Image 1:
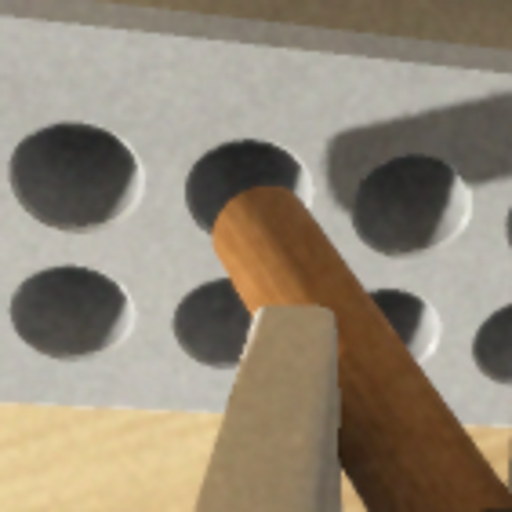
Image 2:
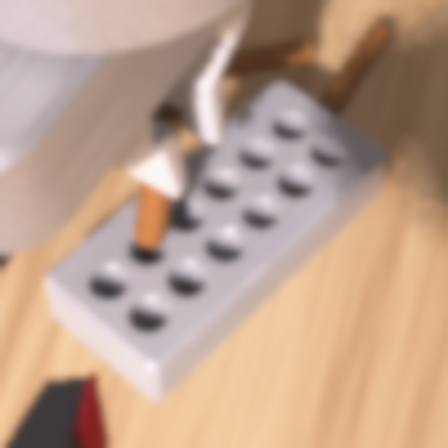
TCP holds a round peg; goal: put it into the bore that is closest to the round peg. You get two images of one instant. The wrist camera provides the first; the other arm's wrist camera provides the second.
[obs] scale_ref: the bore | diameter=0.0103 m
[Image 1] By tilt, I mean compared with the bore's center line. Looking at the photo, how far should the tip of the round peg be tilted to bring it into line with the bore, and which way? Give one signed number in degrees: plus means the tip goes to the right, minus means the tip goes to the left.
16.8°
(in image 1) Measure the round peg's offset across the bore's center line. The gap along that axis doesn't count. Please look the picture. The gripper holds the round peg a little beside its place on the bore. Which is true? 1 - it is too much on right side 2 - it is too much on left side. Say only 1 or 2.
1
